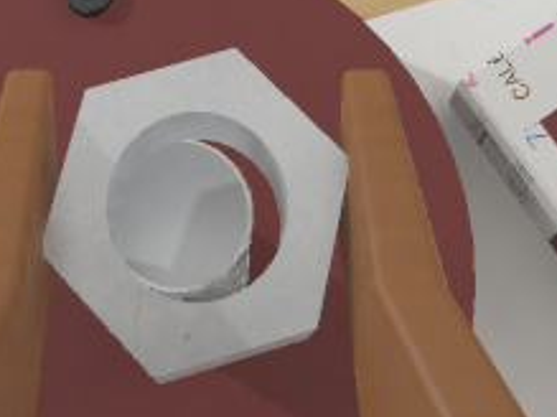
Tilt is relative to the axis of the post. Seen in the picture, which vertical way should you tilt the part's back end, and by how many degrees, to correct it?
Up, 4°

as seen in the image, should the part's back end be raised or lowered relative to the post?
it should be raised.

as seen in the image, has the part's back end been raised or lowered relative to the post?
it's been lowered.

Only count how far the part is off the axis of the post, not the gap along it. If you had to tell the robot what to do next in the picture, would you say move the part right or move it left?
I'd say move it left.

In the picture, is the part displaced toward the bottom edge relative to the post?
Yes

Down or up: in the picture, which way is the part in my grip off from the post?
down

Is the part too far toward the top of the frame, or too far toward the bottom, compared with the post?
Too far toward the bottom
